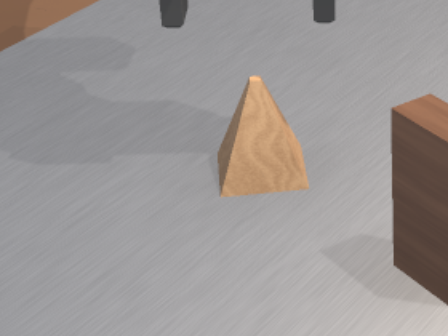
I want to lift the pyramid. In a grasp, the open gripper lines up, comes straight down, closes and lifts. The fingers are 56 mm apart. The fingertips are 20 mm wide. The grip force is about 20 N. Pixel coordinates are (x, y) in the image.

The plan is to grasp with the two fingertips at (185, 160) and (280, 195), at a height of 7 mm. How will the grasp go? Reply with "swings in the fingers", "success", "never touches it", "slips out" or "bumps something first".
slips out
